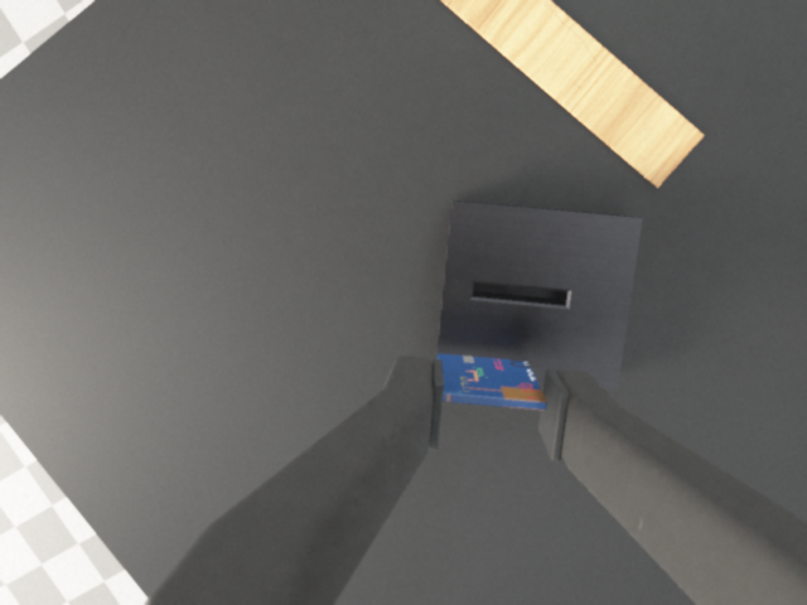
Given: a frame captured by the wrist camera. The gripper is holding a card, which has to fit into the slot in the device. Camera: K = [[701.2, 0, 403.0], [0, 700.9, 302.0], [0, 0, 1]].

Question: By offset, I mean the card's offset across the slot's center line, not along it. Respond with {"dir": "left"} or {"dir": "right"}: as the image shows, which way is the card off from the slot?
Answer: {"dir": "left"}
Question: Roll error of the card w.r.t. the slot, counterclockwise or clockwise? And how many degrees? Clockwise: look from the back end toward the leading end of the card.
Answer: counterclockwise, 0.4 degrees
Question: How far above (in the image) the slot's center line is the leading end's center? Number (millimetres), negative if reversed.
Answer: -17.0
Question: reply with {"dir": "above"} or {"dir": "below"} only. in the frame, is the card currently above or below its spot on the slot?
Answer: {"dir": "below"}
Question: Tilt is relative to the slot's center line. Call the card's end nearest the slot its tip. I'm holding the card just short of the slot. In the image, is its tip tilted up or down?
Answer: Up
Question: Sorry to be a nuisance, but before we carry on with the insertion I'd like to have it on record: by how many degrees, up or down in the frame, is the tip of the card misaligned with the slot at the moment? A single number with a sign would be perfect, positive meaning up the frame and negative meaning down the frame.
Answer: +2.5°
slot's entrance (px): (520, 294)
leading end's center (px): (482, 360)
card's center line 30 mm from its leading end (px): (492, 398)
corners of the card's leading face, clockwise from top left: (438, 353), (527, 360), (526, 368), (437, 360)
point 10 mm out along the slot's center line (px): (524, 300)
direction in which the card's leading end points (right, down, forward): [0.03, -0.21, 0.98]
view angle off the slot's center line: 10.7 degrees
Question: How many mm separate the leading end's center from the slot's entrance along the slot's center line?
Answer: Hard to tell from nearly end-on: roughly 0 to 17 mm. A look from the side would help.
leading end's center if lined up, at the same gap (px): (523, 299)
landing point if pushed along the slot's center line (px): (480, 354)
